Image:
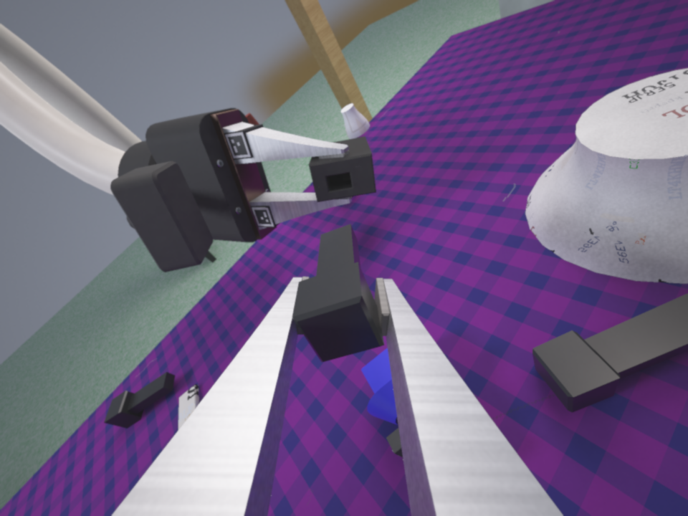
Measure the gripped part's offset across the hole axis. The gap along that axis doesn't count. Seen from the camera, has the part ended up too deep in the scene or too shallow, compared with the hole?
Too deep
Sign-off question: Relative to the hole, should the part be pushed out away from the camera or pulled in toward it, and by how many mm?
In toward the camera, 3 mm
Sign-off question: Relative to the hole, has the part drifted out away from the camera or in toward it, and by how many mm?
Out away from the camera, 3 mm
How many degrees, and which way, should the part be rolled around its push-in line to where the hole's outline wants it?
11° clockwise.
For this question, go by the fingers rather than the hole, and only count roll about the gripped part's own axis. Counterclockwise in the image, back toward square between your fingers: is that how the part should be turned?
No
